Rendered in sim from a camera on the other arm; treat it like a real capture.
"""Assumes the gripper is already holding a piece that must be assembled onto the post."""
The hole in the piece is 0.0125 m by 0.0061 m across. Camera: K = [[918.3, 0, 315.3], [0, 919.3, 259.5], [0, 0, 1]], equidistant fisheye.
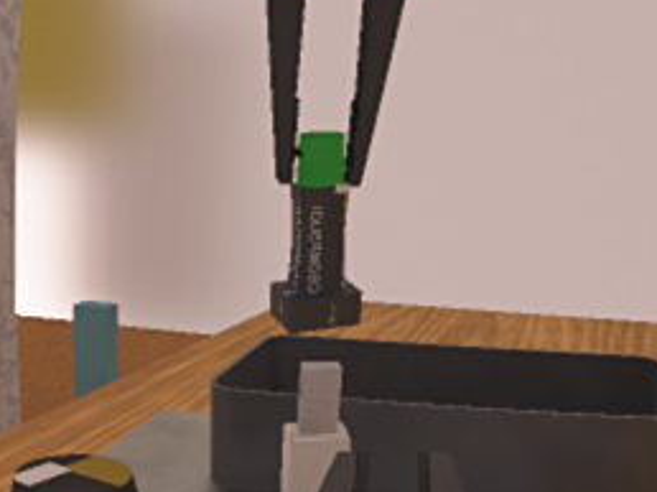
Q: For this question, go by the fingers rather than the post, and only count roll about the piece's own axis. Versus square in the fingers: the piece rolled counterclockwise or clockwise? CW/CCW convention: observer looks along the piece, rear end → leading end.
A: Counterclockwise
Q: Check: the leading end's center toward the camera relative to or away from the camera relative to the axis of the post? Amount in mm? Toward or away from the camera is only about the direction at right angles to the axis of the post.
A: Hard to tell from this view: probably between 4.0 mm toward and 6.0 mm away. I'd look again from closer, or from another side.
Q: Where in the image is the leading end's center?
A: [314, 319]
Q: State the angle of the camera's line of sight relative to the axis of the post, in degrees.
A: 69
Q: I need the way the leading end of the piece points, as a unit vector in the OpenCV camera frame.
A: [-0.04, 0.95, 0.32]
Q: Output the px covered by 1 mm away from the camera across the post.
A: 1.1
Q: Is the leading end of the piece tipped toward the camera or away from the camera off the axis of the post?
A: Away
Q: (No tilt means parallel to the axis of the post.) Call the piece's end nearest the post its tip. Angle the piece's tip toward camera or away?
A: toward
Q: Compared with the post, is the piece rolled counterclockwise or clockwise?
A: Counterclockwise
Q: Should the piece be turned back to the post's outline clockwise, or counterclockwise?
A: clockwise
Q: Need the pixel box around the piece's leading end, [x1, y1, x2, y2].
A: [268, 304, 362, 335]
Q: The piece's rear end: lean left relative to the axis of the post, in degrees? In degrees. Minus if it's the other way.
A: 1
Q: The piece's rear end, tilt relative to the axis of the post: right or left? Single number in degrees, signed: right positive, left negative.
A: -1
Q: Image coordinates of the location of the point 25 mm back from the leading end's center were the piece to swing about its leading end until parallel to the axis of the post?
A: [319, 240]
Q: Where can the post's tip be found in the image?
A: [321, 365]
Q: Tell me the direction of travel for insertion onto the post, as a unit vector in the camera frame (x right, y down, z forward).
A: [-0.06, 0.97, 0.25]
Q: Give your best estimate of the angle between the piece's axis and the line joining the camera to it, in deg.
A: 68
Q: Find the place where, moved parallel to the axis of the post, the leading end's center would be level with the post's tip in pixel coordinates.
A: [312, 365]
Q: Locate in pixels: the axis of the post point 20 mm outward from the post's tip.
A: [324, 305]
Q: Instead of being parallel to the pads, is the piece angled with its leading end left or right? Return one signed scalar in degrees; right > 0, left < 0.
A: 3
